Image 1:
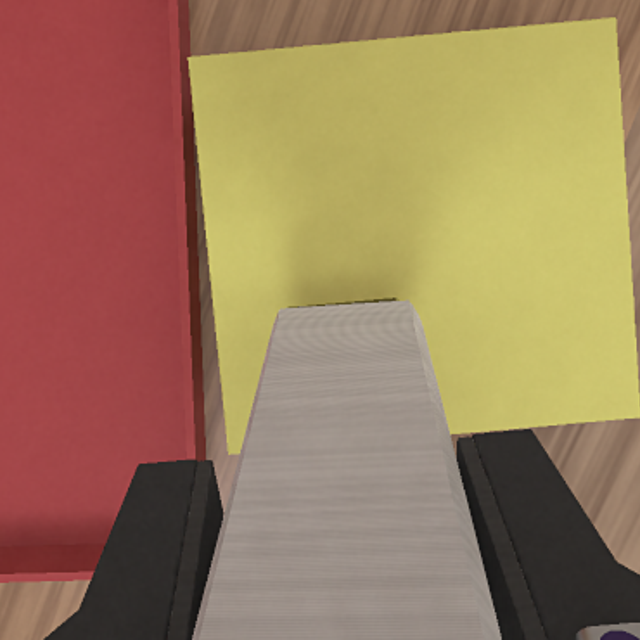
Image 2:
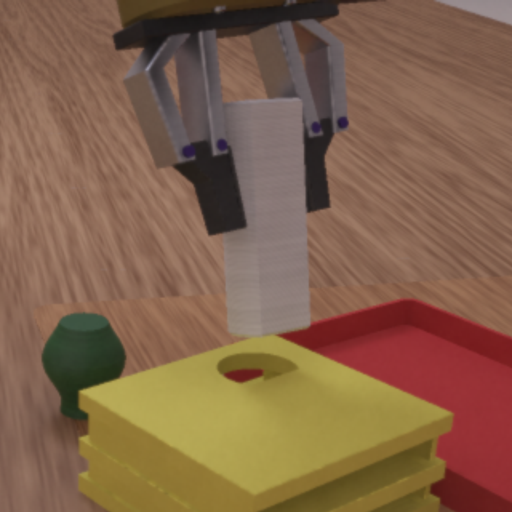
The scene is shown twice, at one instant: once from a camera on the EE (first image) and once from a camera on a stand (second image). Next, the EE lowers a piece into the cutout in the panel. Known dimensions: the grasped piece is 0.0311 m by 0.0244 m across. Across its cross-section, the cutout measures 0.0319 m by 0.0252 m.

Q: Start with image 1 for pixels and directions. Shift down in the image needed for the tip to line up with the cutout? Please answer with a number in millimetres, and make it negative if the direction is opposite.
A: 4
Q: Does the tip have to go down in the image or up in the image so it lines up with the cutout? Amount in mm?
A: 4 mm down
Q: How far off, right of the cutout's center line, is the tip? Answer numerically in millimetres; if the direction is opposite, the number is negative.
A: 0
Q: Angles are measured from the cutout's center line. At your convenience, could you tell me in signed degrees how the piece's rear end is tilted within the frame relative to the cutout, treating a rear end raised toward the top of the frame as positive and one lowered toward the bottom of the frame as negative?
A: -15°
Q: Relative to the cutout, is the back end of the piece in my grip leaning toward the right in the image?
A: No
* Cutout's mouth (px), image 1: (344, 341)
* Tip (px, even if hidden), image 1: (347, 341)
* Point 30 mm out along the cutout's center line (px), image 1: (353, 382)
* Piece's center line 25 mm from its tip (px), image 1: (347, 416)
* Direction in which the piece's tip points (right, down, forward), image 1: [0.06, -0.31, 0.95]
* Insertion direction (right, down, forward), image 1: [0.00, -0.06, 1.00]
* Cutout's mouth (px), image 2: (258, 368)
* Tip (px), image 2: (269, 331)
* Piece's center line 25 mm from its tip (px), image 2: (266, 265)
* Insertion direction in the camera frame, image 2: [0.00, 0.90, 0.43]
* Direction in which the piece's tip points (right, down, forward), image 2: [0.08, 0.98, 0.19]
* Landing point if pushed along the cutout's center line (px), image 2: (266, 372)
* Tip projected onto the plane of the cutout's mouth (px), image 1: (343, 323)
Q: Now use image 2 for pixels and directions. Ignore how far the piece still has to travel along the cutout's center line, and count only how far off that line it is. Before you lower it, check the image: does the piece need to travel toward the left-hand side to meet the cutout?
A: Yes
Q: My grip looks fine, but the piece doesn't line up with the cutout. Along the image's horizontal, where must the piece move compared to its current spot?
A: To the left of it.
